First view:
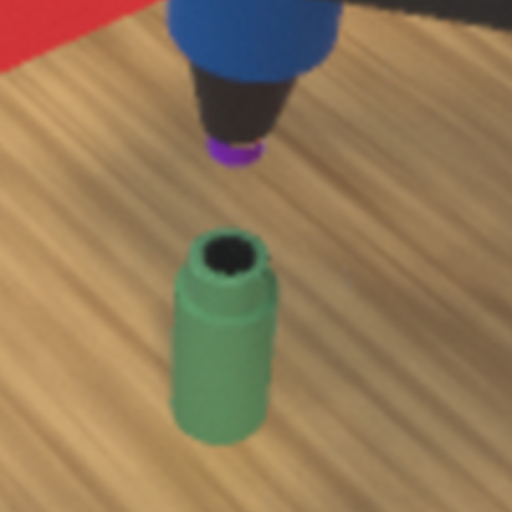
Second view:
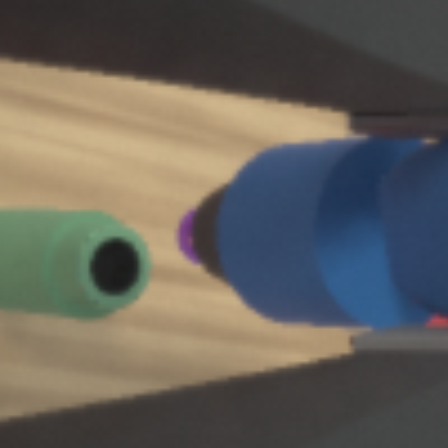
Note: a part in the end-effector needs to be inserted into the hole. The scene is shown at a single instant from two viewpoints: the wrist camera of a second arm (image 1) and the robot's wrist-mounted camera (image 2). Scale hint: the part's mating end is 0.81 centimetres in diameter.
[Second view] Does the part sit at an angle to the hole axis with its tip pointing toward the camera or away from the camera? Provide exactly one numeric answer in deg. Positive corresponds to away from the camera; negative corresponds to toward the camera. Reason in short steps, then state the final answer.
If it were straight, the part would be seen about 34° from end-on
It's seen about 29° from end-on
Its rear end leans 34 - 29 = 5° toward the camera, so its tip points away from the camera
Final answer: 5
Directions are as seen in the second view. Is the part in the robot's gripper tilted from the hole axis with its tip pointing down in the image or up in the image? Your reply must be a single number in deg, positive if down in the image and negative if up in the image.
1
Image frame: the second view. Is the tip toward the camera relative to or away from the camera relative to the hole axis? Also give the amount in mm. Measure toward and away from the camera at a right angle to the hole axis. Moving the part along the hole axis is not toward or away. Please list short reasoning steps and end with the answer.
The second view: tip at [202, 235], hole at [115, 266]
The first view: tip at [234, 147], hole at [229, 255]
Let g be the gap along the axis, d the offset away from the second view's camera, and s the offset downward in the second view
s ≈ -5.2 mm
In the second view it looks 11.2 mm out along the axis: 0.51 g + 0.86 d + 0.02 s = 11.2
In the first view it looks -0.3 mm across the axis (right is positive): -0.76 d + 0.65 s = -0.3
Solving: g = 29.0 mm, d = -4.1 mm
Final answer: Toward, 4.1 mm
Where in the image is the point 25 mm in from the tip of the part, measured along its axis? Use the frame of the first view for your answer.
[253, 15]
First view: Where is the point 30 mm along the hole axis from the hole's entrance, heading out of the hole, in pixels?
[239, 110]
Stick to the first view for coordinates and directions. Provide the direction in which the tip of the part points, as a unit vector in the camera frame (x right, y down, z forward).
[-0.06, 0.63, 0.77]
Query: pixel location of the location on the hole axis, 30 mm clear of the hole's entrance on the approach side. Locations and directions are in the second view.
[229, 274]
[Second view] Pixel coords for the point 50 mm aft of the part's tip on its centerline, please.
[423, 231]
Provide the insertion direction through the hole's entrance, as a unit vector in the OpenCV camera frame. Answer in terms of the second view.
[-0.68, -0.02, 0.73]
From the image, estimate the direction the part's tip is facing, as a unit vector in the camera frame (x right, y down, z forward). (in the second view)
[-0.62, 0.01, 0.79]
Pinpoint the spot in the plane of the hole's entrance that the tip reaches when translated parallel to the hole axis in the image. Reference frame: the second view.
[94, 231]
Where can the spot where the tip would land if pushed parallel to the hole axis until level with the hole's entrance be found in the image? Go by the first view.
[225, 284]
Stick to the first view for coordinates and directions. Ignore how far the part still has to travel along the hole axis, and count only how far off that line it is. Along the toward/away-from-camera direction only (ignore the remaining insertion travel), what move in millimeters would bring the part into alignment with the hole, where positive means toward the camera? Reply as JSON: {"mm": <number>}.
{"mm": -6.5}
